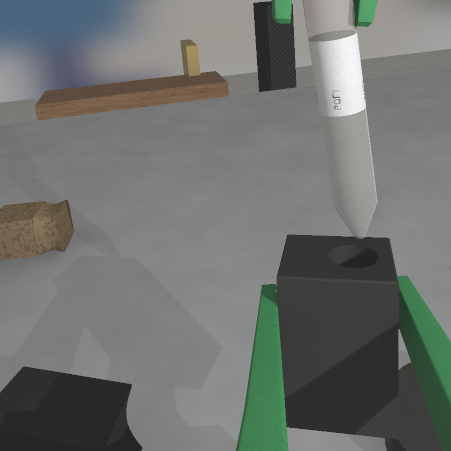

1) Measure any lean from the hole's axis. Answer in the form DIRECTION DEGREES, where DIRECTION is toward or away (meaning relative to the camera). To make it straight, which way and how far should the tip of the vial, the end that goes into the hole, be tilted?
toward 8

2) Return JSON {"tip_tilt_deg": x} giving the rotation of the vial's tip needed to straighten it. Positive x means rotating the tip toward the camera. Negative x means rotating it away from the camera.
{"tip_tilt_deg": 8}

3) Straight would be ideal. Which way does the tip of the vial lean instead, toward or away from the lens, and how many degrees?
Away from the lens, 8°

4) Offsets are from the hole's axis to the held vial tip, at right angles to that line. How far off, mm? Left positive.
-1.9 mm

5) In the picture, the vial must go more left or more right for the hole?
More left

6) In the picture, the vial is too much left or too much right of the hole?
Too much right

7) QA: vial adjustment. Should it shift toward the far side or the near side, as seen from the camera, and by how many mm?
Near side, 12.0 mm

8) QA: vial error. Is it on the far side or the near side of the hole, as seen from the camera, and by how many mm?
Far side, 12.0 mm

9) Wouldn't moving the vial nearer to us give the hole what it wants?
Yes

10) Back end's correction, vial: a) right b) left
a
